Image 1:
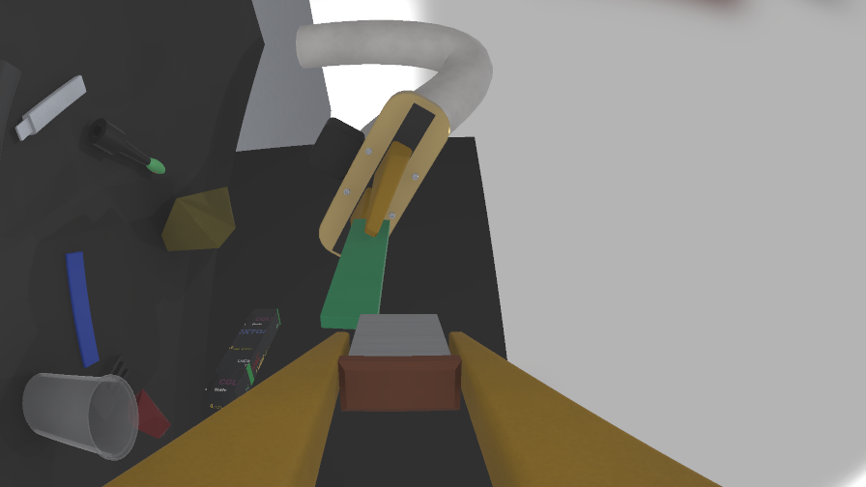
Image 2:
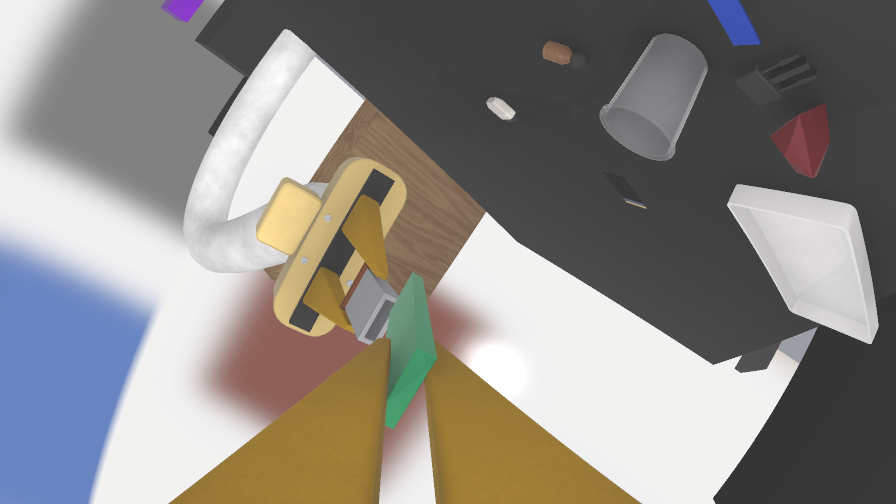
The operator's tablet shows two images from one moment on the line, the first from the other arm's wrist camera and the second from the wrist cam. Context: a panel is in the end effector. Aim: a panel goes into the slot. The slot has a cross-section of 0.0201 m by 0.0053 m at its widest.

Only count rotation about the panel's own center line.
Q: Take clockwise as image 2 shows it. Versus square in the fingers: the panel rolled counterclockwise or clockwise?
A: Clockwise
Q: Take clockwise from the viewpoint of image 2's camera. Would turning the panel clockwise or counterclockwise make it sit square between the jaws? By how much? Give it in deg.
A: Counterclockwise, 28°
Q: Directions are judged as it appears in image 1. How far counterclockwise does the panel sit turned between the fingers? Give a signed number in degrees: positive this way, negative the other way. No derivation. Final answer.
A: +28
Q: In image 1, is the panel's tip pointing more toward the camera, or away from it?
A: Toward
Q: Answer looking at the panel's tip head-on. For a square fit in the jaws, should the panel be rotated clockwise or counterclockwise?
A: Clockwise
